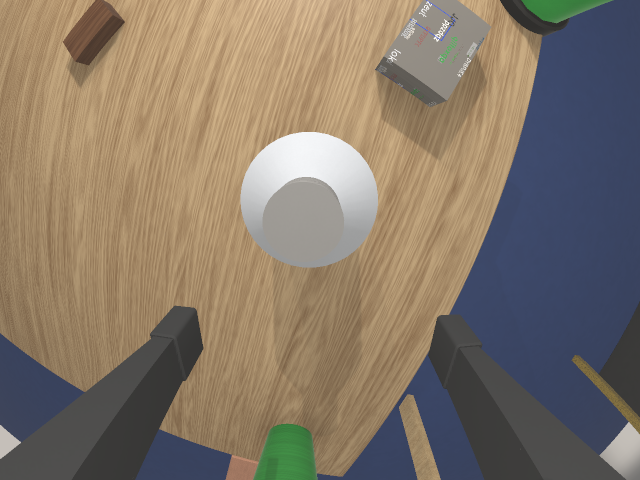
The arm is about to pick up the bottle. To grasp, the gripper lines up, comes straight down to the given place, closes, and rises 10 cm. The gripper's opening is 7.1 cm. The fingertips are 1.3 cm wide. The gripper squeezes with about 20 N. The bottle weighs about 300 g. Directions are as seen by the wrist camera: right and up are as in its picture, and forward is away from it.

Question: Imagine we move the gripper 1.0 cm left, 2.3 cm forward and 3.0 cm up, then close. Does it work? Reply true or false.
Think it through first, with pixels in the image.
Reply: Open fingertips: (195, 232) and (385, 238)
Their height above the table: 14.5 cm
Way in: clear.
The fingers overlap it by 0.5 cm from their tips.
Width at the pads: 2.7 cm
Once gripped, the pads press on it head-on.
Weight: about 300 g
Center of mass: (311, 190), 0.6 cm horizontally from the middle of where it's gripped
The pads can hold that.
Answer: true

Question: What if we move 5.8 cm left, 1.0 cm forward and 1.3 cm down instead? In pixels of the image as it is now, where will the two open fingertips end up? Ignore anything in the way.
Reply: (89, 339) and (249, 366)

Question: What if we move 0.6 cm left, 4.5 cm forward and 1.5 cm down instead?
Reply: (226, 333) and (382, 339)

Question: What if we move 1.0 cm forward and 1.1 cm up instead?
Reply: (209, 288) and (423, 294)

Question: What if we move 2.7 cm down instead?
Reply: (209, 405) and (423, 411)
